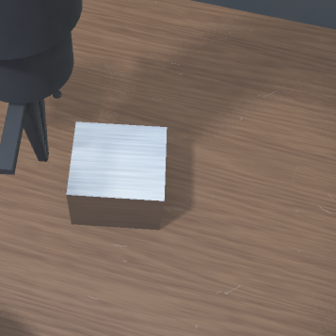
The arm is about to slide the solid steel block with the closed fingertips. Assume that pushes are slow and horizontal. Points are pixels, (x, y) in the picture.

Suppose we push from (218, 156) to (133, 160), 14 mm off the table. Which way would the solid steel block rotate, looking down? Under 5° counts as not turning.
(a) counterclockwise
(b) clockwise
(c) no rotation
a
